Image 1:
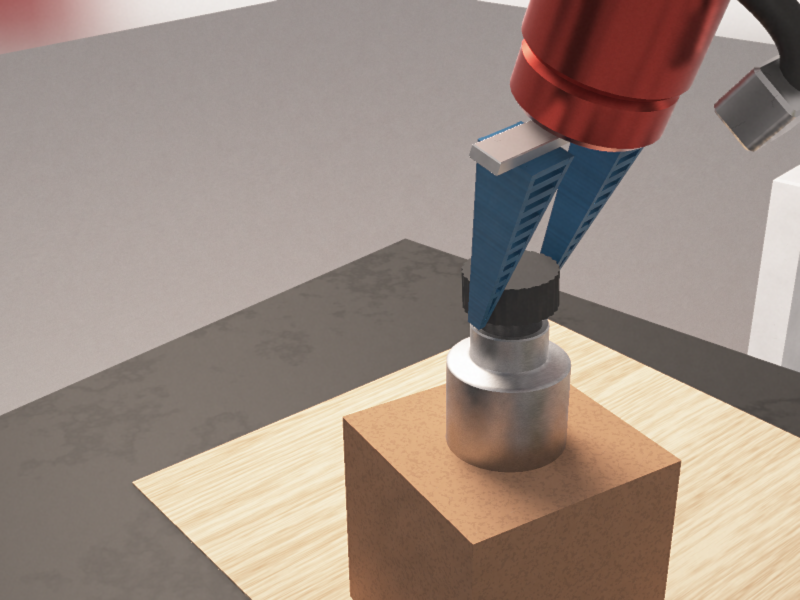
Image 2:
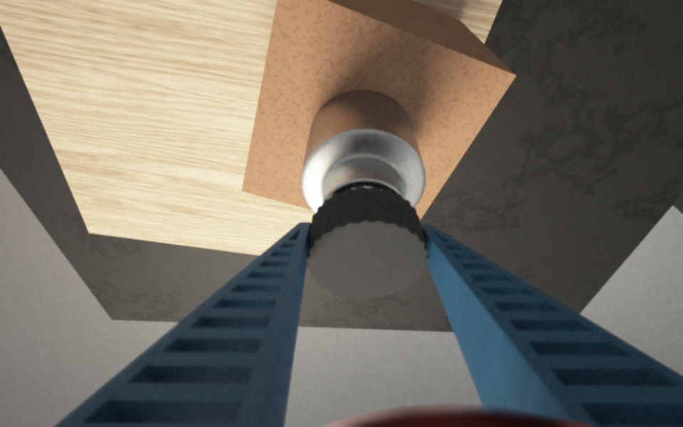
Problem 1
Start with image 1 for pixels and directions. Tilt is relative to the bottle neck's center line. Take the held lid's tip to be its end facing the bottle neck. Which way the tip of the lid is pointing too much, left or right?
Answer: It points too much to the right.
